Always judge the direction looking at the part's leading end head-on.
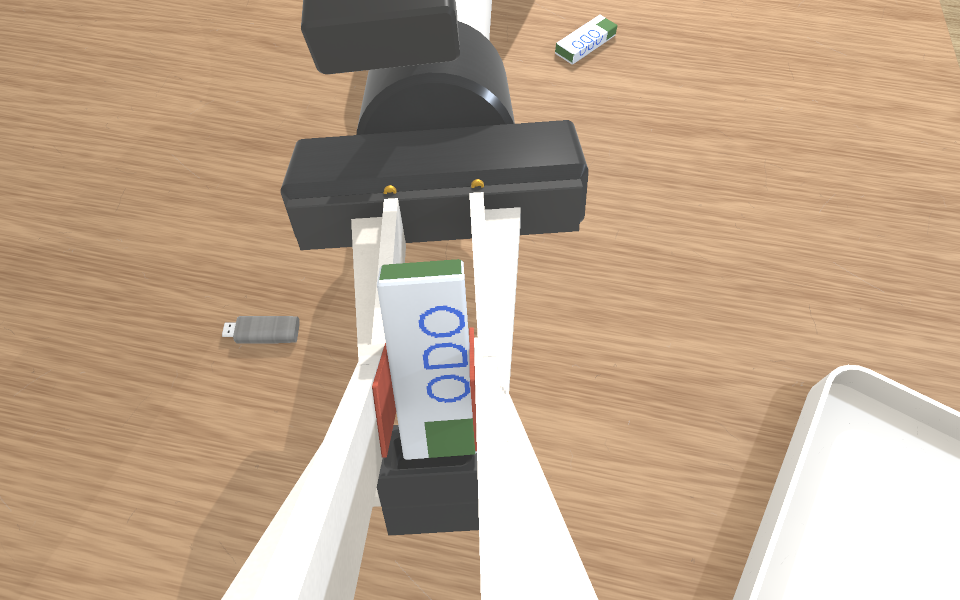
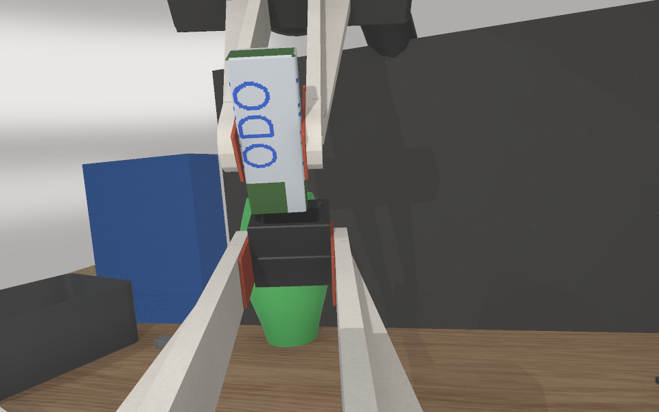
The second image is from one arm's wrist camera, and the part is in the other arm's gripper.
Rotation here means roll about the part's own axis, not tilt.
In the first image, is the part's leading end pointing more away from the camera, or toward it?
Away
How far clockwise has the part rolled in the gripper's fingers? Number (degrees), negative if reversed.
1.4
